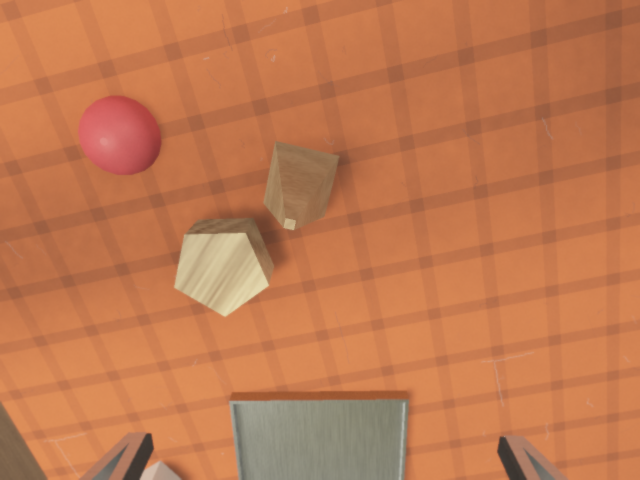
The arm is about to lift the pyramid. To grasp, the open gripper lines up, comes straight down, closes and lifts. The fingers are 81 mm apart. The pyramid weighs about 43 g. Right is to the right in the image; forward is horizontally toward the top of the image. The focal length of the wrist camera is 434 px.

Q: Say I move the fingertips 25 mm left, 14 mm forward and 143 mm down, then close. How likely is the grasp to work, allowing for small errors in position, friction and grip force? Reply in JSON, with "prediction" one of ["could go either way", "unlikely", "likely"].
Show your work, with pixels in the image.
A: Open fingertips: [202, 210] and [354, 210]
Their height above the table: 74 mm
Way in: clear.
The fingers overlap it by 23 mm from their tips.
Width at the pads: 15 mm
Once gripped, the pads press on it about 15° from head-on.
Weight: about 43 g
Center of mass: [298, 189], 0 mm horizontally from the middle of where it's gripped
The pads can hold that.
Answer: {"prediction": "likely"}
